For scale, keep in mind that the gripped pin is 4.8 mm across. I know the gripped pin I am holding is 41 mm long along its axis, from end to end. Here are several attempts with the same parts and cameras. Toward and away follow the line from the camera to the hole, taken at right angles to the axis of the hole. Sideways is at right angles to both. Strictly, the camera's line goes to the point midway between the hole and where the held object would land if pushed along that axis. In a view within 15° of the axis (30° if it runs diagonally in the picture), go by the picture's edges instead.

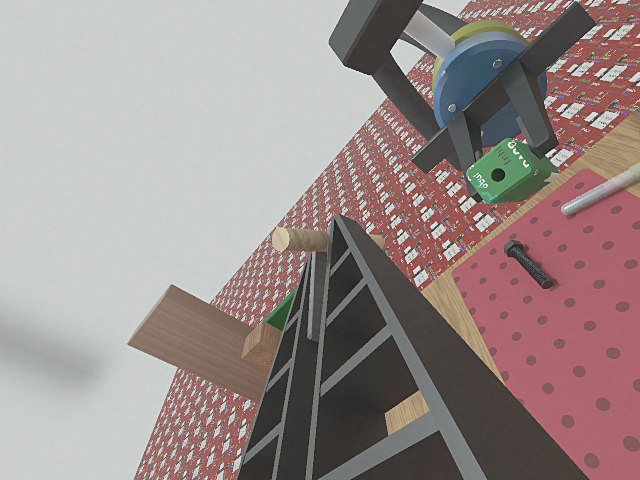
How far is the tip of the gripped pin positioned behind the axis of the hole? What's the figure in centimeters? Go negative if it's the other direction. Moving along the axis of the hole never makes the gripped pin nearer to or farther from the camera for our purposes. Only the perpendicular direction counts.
1.63

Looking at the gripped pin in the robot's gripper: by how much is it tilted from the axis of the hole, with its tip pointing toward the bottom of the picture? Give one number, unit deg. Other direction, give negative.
7
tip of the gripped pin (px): (376, 243)
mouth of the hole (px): (498, 175)
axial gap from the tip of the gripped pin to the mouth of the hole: 5.68 cm

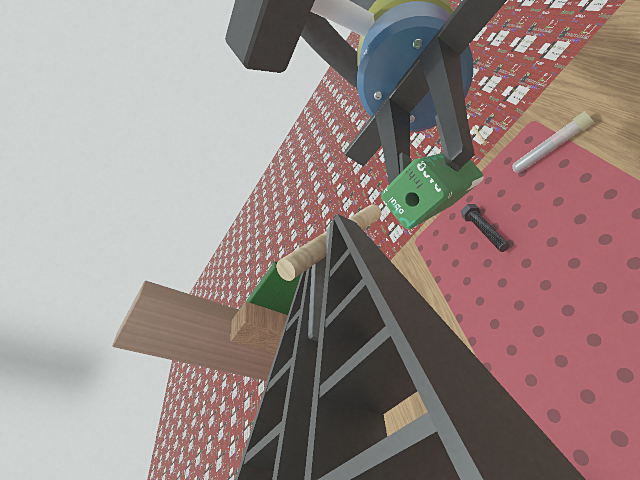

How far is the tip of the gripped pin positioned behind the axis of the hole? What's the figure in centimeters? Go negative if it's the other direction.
0.04

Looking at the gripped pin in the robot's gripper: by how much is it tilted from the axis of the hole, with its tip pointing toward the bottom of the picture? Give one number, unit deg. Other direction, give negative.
-6
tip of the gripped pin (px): (373, 212)
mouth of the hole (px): (412, 199)
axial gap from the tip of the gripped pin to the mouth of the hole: 2.39 cm

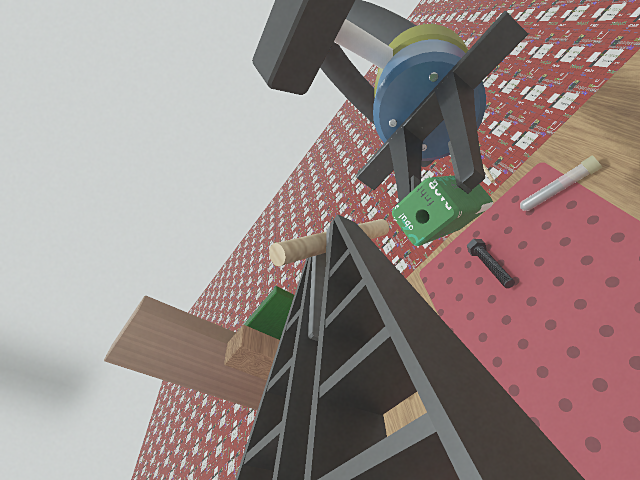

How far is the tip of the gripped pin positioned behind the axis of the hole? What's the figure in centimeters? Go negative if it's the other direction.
0.00

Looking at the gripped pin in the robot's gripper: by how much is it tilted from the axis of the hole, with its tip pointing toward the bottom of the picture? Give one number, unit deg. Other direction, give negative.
0
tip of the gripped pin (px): (382, 227)
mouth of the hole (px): (422, 216)
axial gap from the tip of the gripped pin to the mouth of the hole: 2.70 cm

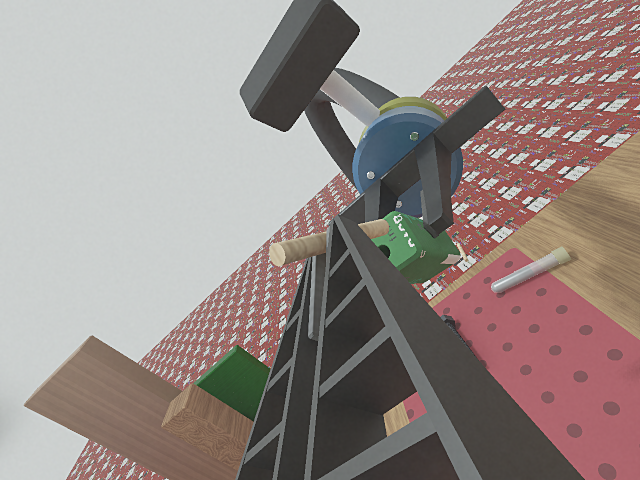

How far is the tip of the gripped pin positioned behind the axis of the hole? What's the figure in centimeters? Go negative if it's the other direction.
-0.31

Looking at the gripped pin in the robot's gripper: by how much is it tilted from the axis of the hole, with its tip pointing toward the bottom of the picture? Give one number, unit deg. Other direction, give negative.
-14
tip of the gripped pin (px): (382, 227)
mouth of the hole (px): (382, 252)
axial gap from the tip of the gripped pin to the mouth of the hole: 0.88 cm

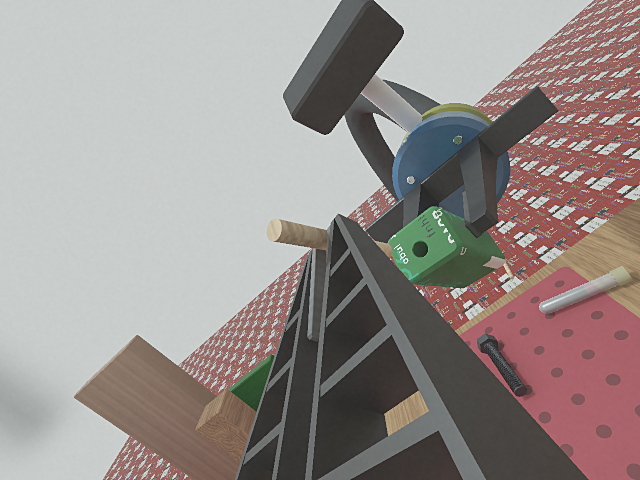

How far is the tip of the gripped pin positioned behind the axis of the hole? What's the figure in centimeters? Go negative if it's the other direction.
0.47

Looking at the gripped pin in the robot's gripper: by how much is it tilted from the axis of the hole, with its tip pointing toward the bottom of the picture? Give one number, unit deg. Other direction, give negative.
0
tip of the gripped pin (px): (385, 251)
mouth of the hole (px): (420, 249)
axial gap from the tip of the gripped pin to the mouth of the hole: 1.09 cm

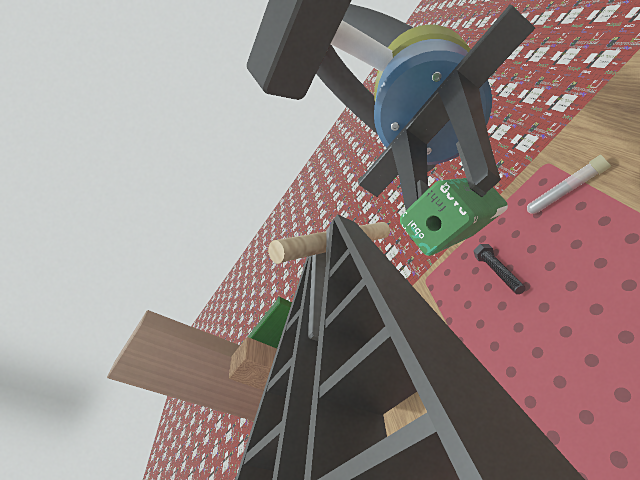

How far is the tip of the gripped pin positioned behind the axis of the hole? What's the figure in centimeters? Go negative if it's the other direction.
0.69

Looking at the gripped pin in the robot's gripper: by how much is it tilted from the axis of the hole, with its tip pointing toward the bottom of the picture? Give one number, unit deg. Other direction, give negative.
2
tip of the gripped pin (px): (382, 230)
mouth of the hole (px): (433, 223)
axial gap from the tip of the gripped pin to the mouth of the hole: 1.91 cm

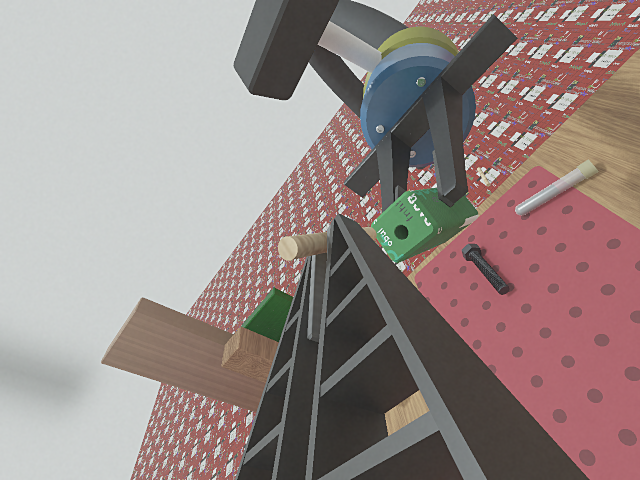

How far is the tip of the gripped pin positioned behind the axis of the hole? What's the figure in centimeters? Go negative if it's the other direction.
0.13

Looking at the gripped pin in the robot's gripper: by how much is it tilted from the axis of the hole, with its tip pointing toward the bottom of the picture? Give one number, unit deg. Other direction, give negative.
2
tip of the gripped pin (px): (369, 234)
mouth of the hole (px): (401, 232)
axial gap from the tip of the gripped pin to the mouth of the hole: 1.65 cm

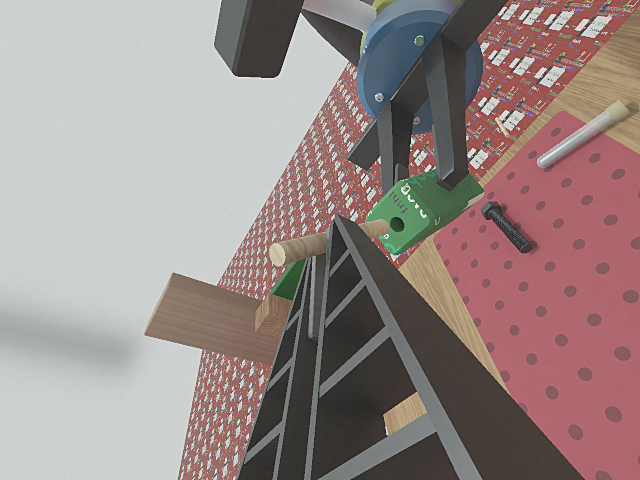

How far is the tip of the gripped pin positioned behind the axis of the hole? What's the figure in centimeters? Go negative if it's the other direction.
-0.13

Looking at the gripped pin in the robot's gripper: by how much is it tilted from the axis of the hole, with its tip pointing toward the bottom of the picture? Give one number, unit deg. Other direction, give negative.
6
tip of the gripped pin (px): (382, 227)
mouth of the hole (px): (397, 224)
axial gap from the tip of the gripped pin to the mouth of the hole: 0.90 cm
